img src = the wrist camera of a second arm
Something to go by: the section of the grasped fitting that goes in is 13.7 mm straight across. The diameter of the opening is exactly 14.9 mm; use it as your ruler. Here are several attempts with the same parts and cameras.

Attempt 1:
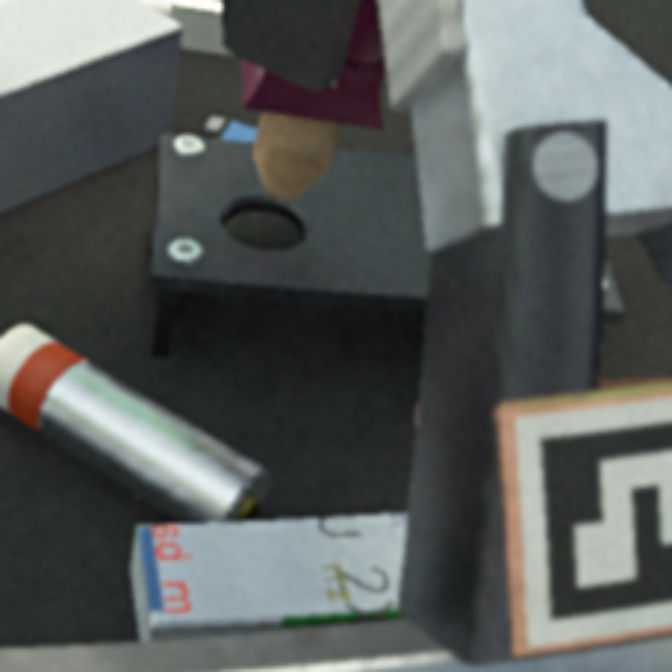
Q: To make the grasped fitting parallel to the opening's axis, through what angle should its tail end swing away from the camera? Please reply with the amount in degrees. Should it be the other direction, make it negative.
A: 3
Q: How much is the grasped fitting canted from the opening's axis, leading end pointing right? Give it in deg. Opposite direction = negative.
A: -5
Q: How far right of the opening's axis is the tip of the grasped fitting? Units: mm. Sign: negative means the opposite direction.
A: 2
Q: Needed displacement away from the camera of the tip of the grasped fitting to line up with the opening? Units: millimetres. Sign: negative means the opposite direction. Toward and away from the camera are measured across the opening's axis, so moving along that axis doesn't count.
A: 1
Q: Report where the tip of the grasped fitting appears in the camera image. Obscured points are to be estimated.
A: [282, 188]
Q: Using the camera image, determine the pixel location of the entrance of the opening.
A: [265, 222]
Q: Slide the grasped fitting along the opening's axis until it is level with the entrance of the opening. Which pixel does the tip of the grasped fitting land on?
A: [275, 228]
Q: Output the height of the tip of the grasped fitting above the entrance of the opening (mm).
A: 9 mm

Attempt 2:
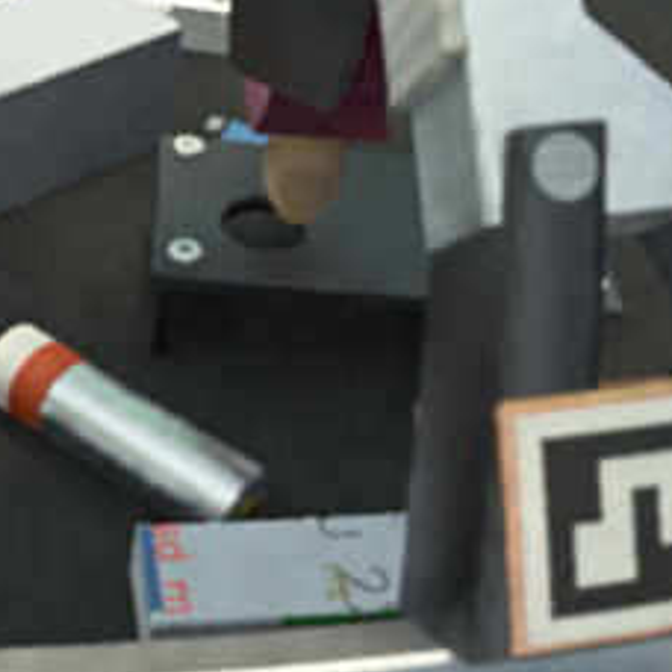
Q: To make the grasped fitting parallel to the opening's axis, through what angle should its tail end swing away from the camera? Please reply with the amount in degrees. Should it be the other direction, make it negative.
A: 0
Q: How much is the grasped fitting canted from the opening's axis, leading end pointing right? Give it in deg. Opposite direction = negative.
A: 0
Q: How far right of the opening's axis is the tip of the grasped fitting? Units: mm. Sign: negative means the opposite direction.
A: 5
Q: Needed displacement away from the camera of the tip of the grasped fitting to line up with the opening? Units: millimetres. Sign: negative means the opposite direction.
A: 2
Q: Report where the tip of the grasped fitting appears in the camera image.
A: [296, 212]
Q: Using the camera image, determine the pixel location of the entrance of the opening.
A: [265, 222]
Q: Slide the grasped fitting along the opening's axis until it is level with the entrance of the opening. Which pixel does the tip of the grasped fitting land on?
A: [292, 233]
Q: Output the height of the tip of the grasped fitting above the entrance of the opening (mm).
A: 5 mm

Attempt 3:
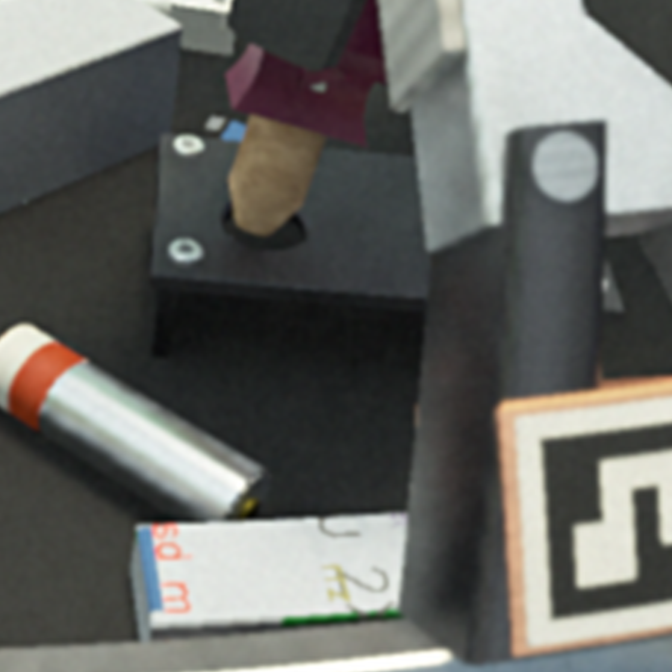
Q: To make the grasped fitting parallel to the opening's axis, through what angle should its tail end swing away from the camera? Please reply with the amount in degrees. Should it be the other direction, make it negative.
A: -16
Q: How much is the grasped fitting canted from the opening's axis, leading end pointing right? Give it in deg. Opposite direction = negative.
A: -9
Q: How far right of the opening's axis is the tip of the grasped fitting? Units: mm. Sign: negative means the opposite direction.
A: -2
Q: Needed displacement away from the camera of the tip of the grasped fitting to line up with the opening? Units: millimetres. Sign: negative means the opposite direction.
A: 5
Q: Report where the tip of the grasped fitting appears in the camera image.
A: [253, 226]
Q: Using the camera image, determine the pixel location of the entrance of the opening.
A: [265, 222]
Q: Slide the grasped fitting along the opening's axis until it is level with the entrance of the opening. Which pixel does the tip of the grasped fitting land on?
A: [252, 237]
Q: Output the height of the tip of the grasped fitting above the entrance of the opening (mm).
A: 2 mm

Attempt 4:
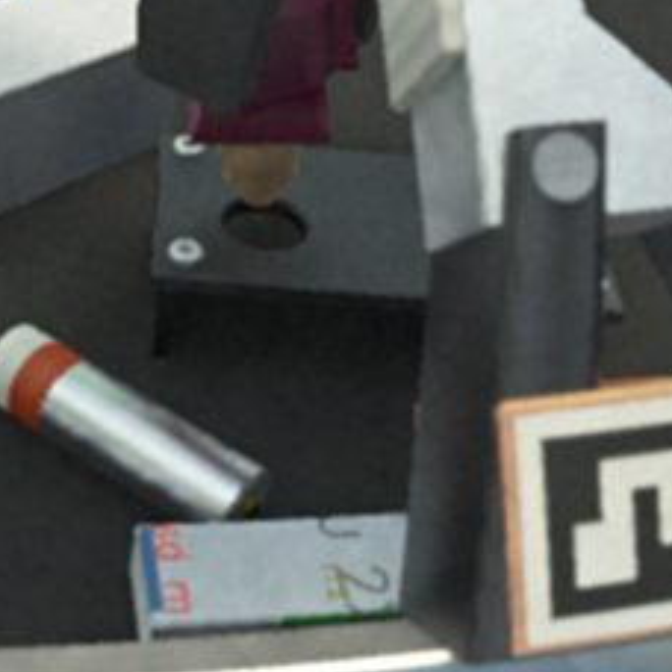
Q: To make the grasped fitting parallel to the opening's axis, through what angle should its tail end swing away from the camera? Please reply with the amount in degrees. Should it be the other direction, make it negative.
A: 13
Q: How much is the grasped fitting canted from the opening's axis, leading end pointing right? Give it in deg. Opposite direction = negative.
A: 7
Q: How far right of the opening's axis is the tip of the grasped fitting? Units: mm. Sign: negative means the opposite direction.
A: -2
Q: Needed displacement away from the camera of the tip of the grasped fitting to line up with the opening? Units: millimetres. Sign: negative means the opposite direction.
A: -5
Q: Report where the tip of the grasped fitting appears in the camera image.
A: [259, 192]
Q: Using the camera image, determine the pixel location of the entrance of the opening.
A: [265, 222]
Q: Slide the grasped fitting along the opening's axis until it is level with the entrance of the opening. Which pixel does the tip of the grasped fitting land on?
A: [257, 204]
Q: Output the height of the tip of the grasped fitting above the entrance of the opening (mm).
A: 3 mm

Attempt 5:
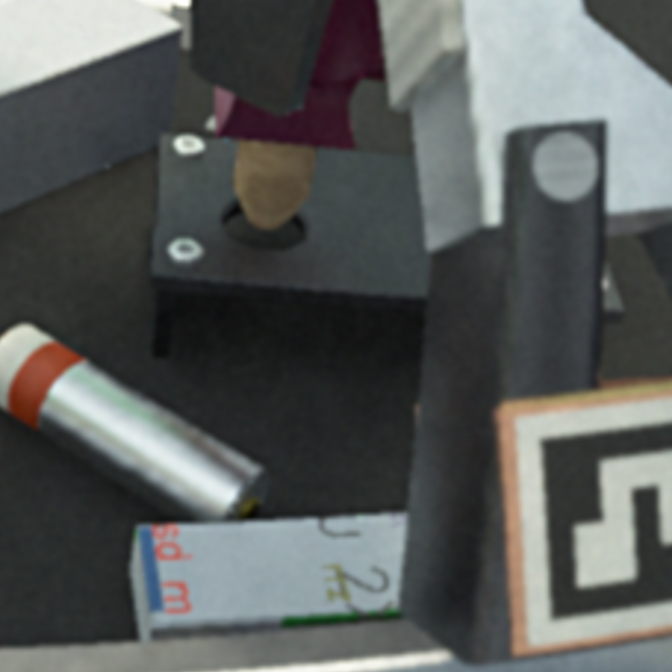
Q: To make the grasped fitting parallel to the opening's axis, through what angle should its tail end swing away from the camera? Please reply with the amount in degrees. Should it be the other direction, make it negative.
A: 0
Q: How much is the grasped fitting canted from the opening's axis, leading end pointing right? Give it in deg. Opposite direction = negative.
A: 0
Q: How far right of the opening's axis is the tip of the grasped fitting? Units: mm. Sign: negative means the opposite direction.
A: 0
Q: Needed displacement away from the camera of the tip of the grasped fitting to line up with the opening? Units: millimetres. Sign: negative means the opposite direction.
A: 0
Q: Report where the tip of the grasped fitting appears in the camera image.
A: [266, 217]
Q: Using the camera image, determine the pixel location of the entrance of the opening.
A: [265, 222]
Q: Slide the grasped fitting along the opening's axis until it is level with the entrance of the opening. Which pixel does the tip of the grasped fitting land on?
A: [265, 222]
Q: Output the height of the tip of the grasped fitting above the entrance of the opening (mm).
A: 1 mm

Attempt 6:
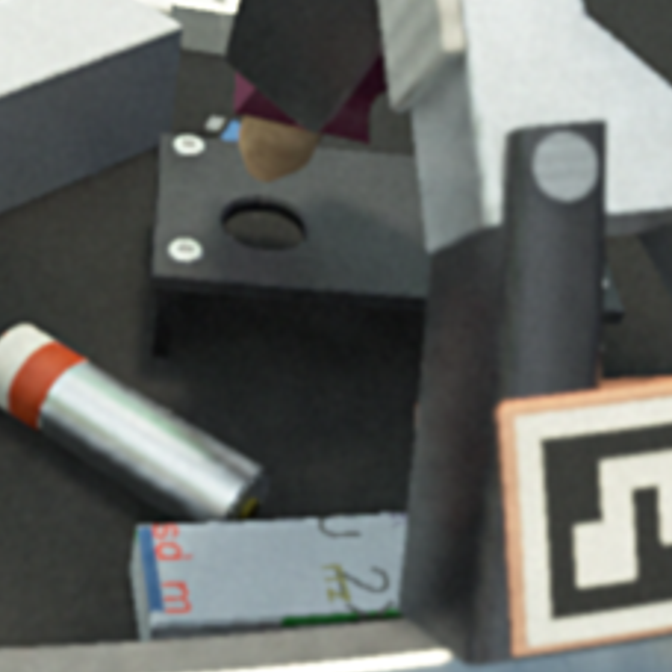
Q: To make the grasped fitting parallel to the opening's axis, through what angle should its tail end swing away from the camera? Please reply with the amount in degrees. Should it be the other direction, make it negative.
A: 15
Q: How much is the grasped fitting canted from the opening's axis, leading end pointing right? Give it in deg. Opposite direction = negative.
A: -11
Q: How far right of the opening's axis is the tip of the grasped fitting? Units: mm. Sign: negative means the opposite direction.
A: -2
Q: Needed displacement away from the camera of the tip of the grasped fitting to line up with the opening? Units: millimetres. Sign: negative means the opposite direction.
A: -4
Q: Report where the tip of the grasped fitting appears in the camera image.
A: [263, 166]
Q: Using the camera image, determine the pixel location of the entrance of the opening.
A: [265, 222]
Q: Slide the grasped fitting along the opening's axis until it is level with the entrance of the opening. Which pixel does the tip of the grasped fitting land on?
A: [256, 206]
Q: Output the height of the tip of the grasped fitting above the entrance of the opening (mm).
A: 9 mm

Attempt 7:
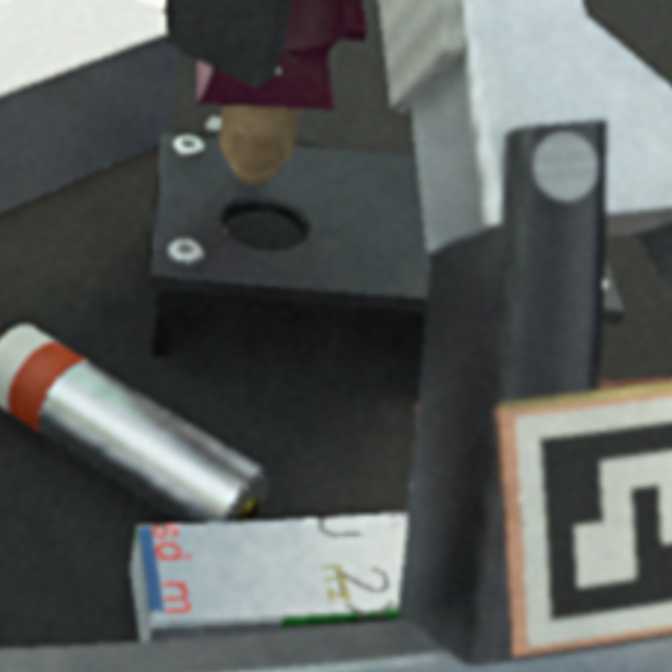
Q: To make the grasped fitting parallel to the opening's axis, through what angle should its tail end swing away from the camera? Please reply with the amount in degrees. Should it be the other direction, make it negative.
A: 5
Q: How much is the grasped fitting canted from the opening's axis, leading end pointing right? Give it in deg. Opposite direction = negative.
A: 2
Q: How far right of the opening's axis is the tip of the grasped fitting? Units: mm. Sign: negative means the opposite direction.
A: -4
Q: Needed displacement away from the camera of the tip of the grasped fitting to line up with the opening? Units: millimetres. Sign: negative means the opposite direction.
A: -10
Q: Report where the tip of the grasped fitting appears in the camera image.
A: [253, 172]
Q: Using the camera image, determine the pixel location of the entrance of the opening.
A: [265, 222]
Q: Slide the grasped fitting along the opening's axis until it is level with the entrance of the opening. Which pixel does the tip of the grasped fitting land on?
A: [251, 186]
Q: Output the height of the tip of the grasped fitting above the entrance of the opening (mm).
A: 3 mm

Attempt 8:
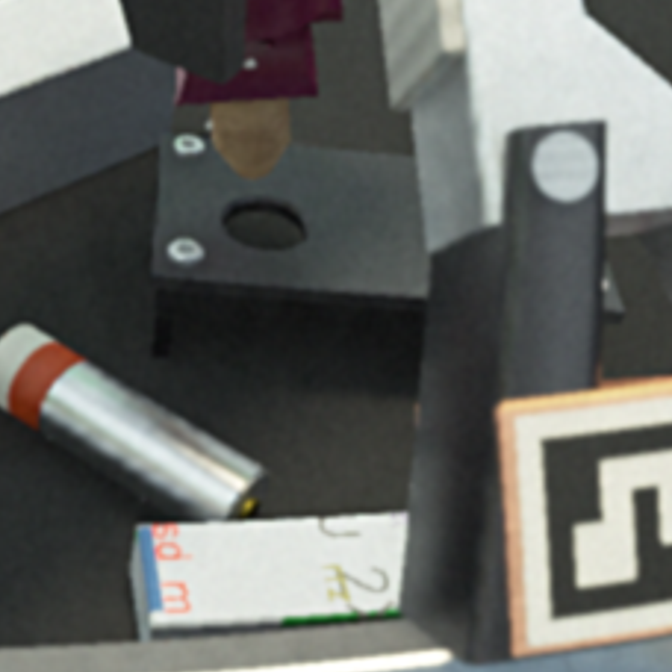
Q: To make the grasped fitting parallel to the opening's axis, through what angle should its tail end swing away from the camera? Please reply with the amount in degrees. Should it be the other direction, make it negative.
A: 7
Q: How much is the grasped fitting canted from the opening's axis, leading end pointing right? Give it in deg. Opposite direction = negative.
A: 10
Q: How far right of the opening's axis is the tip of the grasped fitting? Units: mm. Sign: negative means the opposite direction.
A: -4
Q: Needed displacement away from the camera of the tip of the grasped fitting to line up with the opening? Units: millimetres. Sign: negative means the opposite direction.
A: -3
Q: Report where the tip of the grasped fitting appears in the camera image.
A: [254, 166]
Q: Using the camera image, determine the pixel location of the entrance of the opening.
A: [265, 222]
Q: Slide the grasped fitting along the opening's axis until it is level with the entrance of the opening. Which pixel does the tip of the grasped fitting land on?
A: [247, 208]
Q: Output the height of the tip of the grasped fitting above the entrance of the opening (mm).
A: 9 mm
